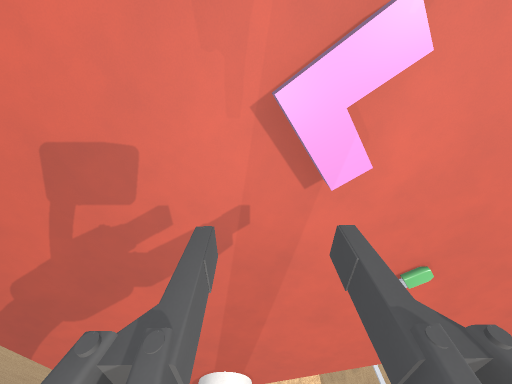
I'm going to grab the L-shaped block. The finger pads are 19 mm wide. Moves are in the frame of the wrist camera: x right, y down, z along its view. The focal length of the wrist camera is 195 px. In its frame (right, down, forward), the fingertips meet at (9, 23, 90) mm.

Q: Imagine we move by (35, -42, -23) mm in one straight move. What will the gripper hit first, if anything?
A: Nothing

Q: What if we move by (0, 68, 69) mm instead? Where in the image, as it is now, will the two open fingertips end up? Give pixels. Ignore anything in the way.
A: (233, 304) and (299, 303)

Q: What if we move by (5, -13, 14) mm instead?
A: (230, 210) and (331, 210)

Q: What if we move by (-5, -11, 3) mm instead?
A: (207, 217) and (320, 216)
